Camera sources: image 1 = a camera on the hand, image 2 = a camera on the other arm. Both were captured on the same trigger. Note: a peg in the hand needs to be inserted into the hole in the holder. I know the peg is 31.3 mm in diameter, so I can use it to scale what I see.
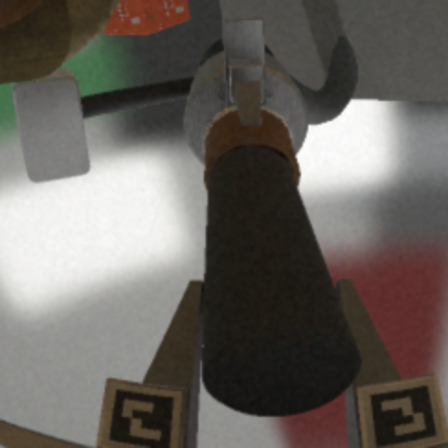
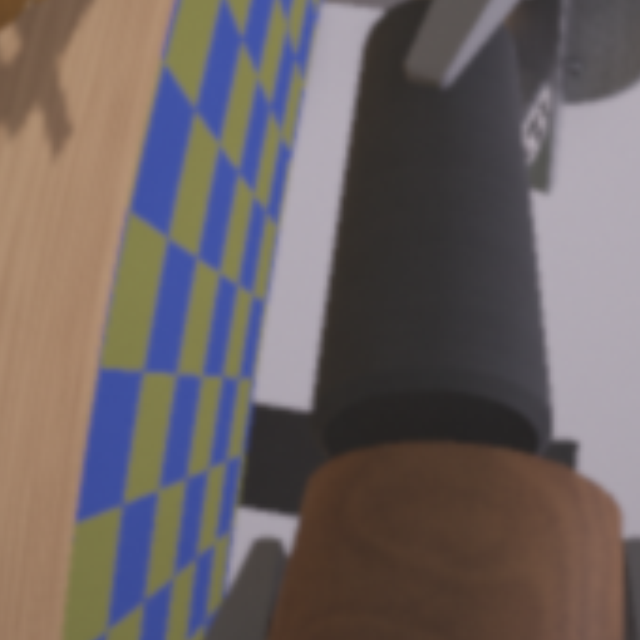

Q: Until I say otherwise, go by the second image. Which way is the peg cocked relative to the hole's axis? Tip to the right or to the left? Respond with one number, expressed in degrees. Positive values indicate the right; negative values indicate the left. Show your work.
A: Tip at (431,447)
50 mm back along its center line: (436,187)
If it were straight, that would be at (470,188)
The difference has a component of 34.4 px to the left
At about 6.0 px/mm, that's 34.4 / 6.0 = 5.7 mm
Its tail end leans asin(5.7 / 50) = 7° that way, so its tip points to the right
Final answer: 7
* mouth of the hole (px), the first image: (252,179)
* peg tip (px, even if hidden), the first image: (250,182)
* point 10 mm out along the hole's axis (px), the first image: (254,194)
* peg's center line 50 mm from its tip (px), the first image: (264,267)
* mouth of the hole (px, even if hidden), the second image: (463,517)
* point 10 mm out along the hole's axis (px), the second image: (471,450)
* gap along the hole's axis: 9.3 mm
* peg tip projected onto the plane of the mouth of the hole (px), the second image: (421,509)
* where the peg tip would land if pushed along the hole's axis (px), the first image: (249,169)
